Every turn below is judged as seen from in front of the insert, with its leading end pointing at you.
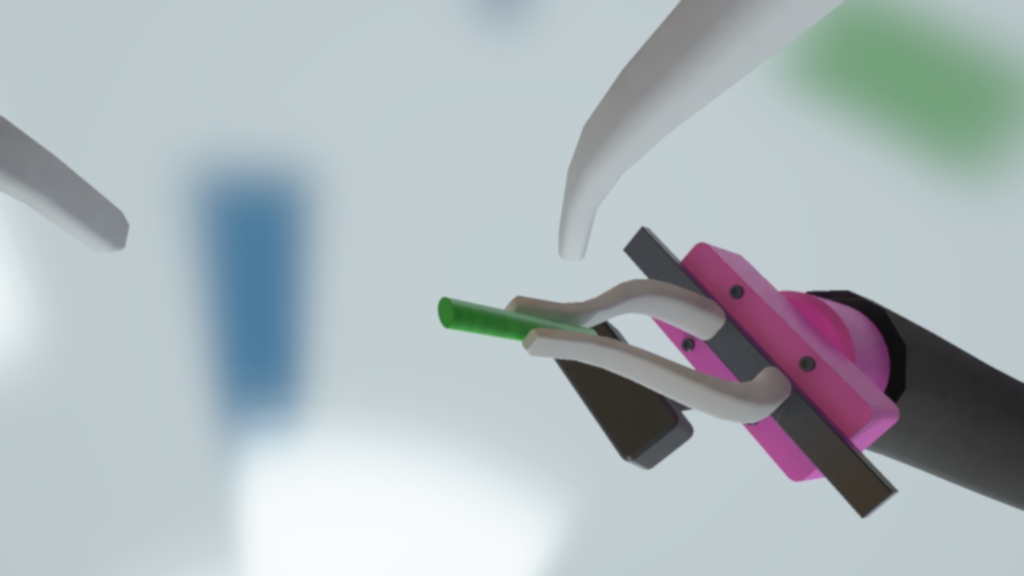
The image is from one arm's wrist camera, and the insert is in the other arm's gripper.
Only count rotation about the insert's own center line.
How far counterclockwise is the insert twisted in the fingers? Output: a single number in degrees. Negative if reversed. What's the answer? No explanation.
-16.8
